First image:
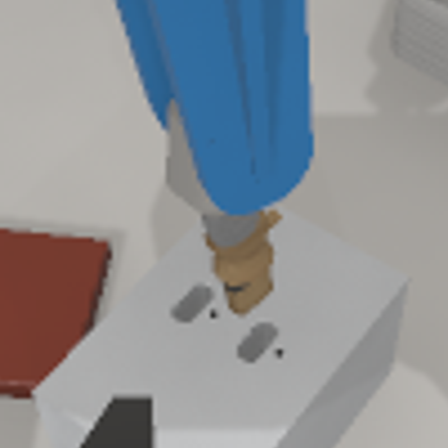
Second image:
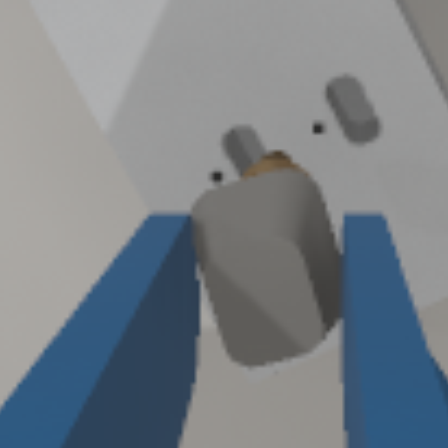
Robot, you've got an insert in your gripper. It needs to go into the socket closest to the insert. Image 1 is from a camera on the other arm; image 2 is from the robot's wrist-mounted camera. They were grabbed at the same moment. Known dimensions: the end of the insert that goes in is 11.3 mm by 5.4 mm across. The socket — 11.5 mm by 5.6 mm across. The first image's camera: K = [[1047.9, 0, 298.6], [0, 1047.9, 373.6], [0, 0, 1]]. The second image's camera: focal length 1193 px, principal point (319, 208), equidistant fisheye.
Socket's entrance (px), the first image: (257, 340)
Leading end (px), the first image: (251, 297)
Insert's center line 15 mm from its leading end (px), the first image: (242, 257)
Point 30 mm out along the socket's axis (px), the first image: (256, 259)
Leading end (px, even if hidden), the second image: (281, 186)
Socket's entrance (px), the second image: (250, 160)
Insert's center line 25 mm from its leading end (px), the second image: (275, 224)
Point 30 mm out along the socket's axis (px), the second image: (232, 222)
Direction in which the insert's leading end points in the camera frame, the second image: [0.00, -0.22, 0.98]
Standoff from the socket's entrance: 9.1 mm
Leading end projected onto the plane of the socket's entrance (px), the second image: (284, 169)
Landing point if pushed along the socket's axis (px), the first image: (251, 320)
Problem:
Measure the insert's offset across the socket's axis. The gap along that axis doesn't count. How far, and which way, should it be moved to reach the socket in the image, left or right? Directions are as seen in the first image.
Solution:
1.2 mm right
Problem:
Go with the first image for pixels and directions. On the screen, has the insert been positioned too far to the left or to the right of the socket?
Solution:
It has been positioned too far to the left.
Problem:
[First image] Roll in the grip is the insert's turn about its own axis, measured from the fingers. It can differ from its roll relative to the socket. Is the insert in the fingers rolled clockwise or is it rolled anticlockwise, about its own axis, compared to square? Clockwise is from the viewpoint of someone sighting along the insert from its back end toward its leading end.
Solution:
Anticlockwise
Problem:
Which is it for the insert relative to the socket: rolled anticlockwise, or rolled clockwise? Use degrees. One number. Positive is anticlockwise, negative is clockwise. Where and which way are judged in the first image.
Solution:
-11.0
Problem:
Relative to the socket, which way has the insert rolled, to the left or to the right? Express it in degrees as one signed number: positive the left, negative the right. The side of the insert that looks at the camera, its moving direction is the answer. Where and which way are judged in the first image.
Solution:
+11.0
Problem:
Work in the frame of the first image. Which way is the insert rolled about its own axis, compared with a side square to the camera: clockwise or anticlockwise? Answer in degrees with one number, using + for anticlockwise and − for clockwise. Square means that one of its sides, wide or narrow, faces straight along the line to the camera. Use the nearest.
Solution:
+33.5
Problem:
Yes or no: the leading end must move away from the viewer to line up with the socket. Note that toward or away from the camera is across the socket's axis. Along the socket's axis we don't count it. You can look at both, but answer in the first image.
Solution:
No
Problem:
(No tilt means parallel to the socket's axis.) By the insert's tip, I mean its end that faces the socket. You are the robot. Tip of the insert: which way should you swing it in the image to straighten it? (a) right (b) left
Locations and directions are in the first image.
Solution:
b
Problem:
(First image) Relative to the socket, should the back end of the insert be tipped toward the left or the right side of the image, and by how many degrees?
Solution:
Toward the right side, 6.0 degrees
